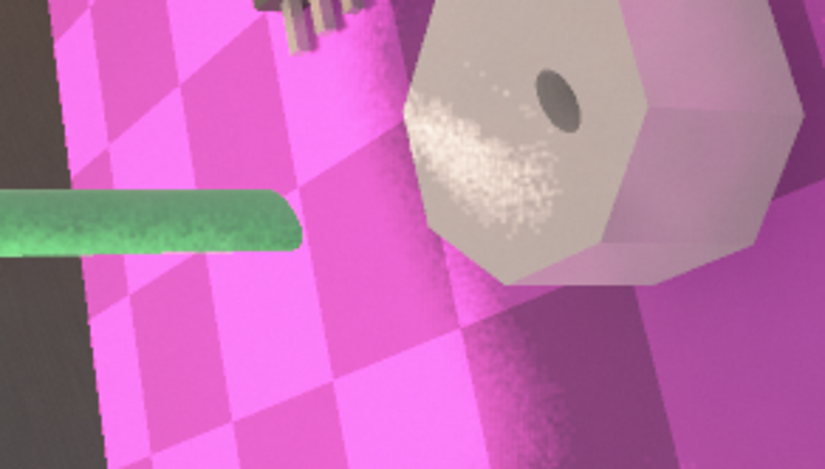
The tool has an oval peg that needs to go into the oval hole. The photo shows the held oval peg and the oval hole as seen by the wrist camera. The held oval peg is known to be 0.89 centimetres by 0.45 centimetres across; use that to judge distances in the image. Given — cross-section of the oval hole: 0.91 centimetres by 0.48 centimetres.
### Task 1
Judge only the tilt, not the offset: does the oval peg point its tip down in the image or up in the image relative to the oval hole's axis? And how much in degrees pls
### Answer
Up, 1.4°

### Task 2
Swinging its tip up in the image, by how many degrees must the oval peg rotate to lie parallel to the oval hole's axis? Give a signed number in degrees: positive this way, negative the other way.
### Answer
-1.4

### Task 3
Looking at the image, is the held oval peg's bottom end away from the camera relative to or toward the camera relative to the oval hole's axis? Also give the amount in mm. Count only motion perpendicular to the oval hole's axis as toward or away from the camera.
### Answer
Toward, 14 mm

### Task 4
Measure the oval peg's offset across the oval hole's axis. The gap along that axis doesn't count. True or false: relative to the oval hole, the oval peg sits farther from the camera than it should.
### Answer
False

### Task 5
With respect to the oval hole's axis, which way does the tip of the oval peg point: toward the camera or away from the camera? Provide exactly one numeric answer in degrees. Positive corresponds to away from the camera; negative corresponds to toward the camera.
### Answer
0.6

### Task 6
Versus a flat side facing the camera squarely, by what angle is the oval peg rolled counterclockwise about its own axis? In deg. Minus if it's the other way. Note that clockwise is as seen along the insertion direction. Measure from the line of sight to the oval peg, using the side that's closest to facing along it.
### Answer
-28.7

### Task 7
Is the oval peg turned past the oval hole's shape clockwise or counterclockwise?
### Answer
counterclockwise
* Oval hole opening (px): (557, 100)
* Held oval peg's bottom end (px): (278, 219)
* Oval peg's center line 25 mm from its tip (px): (32, 222)

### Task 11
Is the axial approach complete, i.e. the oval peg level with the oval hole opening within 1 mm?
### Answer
No
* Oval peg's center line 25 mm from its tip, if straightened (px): (31, 214)
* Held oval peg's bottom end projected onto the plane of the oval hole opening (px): (647, 226)
